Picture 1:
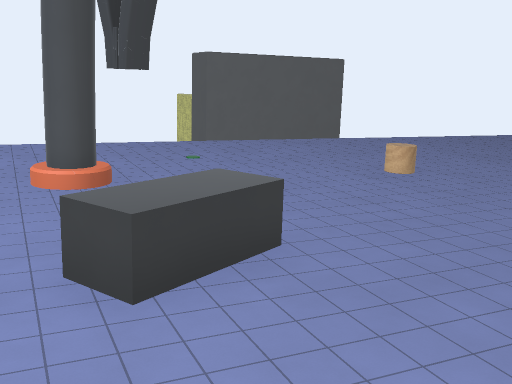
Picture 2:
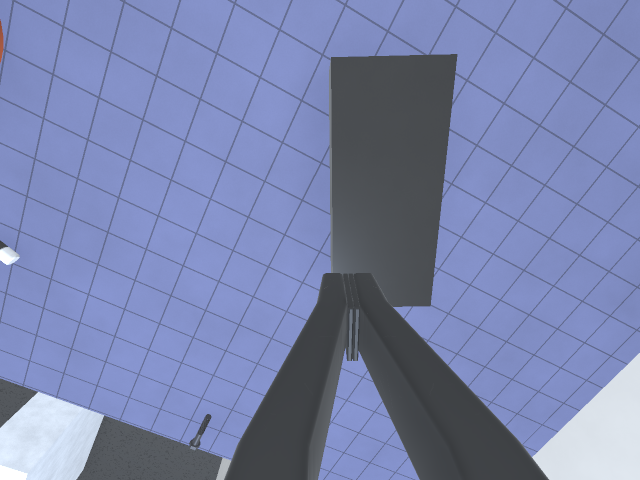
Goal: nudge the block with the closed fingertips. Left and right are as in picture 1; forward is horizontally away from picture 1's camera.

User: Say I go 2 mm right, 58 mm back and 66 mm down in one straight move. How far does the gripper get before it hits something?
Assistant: All the way
